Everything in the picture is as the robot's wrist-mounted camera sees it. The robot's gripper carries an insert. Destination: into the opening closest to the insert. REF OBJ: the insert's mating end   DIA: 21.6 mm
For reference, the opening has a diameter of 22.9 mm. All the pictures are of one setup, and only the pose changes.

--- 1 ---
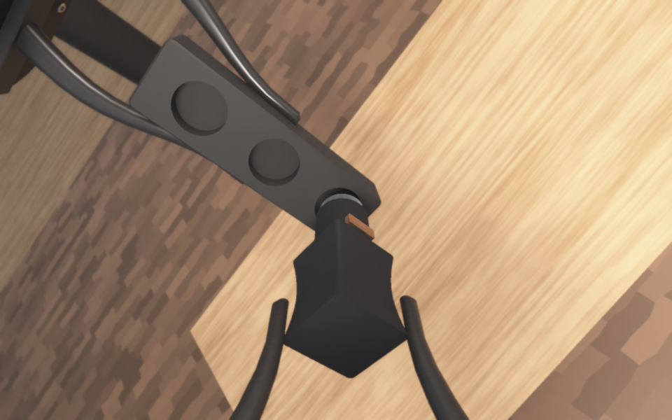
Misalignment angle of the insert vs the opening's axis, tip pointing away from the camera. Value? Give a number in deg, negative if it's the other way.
-3

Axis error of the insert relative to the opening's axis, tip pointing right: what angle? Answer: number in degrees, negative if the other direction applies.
5
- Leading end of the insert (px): [341, 212]
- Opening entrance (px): [338, 209]
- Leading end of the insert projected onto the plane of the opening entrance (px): [341, 210]

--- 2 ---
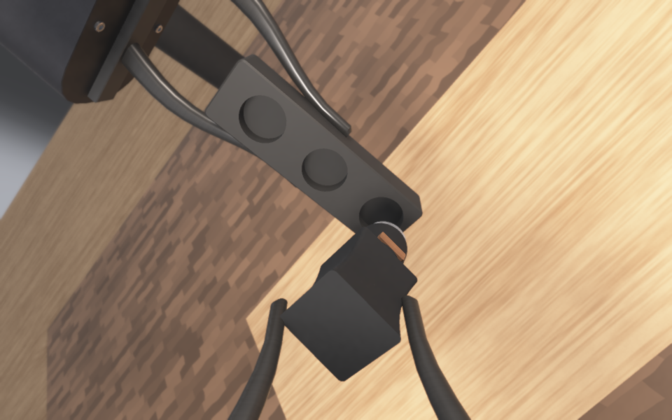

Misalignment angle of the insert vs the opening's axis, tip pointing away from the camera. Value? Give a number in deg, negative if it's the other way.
11

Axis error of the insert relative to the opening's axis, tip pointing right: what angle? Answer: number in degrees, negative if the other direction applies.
12
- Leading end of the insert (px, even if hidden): [384, 241]
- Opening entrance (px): [381, 216]
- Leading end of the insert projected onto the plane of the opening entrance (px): [384, 226]

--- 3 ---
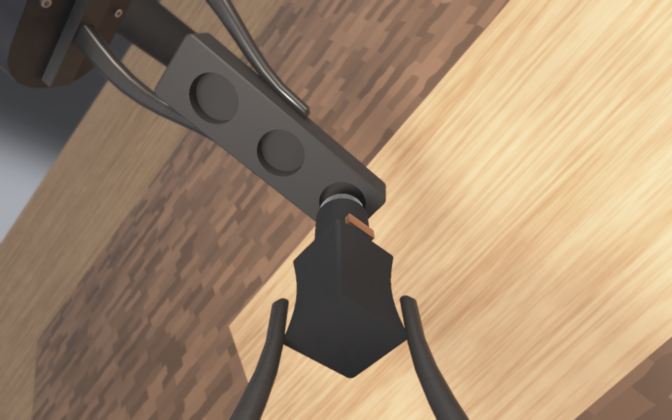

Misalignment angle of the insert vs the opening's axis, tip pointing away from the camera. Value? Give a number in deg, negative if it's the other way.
-5

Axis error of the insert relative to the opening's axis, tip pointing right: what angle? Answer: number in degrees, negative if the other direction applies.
-8
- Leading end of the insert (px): [341, 212]
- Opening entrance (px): [342, 203]
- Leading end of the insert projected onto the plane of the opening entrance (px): [342, 208]

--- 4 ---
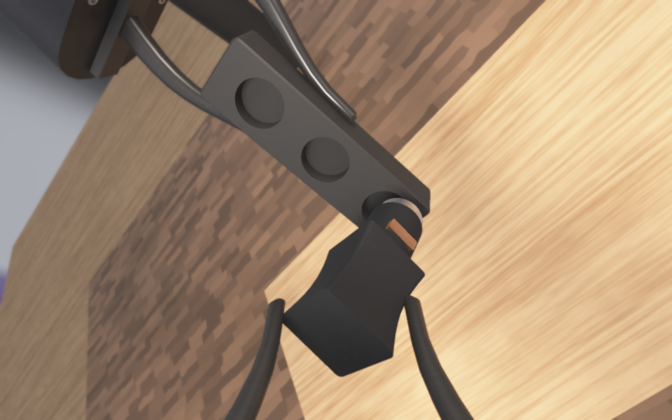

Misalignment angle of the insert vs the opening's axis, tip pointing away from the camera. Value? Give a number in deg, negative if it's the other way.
-1

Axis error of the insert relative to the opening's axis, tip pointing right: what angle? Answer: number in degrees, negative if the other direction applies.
13
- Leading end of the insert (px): [400, 217]
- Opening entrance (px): [385, 211]
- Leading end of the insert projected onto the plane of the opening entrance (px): [401, 213]

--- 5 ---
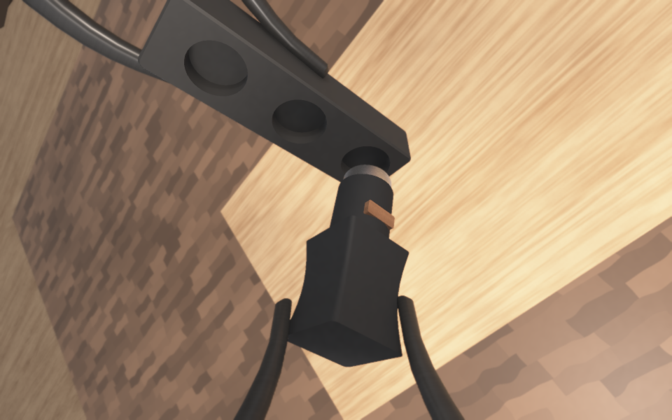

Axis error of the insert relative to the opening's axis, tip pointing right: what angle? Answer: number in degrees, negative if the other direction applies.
10
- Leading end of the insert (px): [367, 181]
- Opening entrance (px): [365, 164]
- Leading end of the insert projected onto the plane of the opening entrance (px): [366, 164]

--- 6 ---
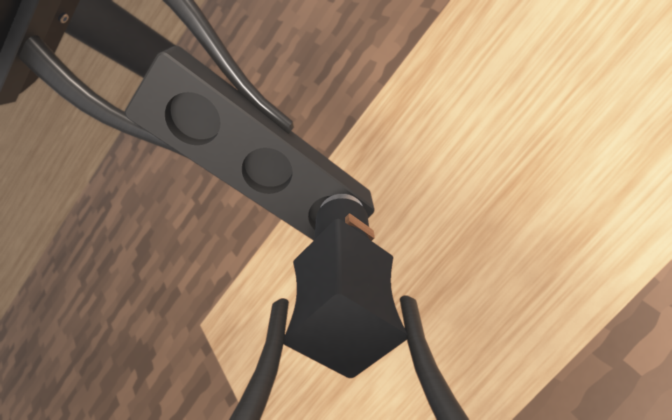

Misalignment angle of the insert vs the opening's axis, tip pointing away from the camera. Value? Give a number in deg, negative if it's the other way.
-3

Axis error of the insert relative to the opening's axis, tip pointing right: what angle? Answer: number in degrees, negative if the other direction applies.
2
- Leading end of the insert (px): [341, 212]
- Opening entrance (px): [331, 216]
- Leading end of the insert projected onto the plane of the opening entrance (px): [341, 211]

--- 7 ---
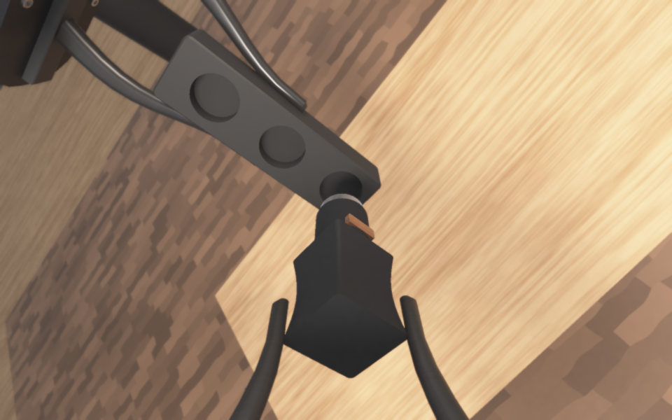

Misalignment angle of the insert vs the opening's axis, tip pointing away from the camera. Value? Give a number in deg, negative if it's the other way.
0

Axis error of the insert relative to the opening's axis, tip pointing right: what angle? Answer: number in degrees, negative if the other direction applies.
0
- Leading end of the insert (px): [341, 212]
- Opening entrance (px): [341, 190]
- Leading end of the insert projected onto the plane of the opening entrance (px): [341, 190]

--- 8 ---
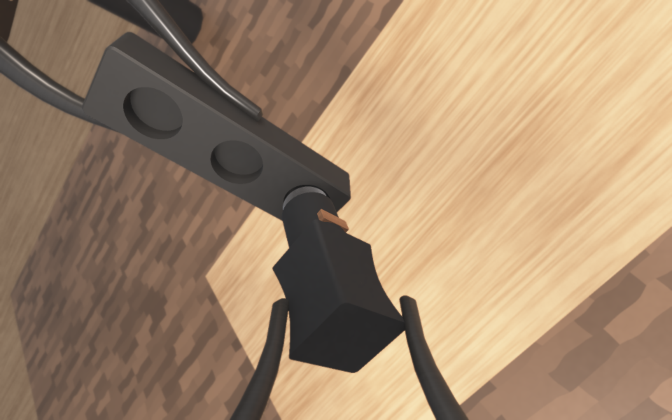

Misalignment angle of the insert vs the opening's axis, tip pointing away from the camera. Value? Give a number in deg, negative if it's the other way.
3

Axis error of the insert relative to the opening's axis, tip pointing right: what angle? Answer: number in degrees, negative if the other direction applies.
-14
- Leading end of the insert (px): [305, 204]
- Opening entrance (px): [307, 203]
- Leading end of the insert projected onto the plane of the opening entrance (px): [305, 200]
